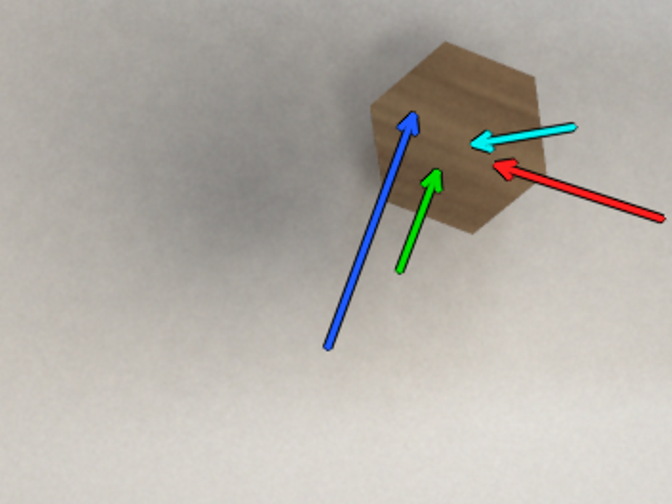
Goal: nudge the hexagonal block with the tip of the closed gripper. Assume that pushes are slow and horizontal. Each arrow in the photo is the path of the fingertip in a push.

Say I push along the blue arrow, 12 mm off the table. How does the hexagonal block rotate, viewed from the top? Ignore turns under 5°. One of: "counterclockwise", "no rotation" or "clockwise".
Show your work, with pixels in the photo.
The push goes from [327, 347] to [413, 115].
In the photo, it goes mostly up.
The center of mass is at [450, 145]. Projected to the push's height, it's at [447, 148].
The push's line passes left of the center of mass.
Pushing up, left of the center of mass, turns it clockwise.
Answer: clockwise
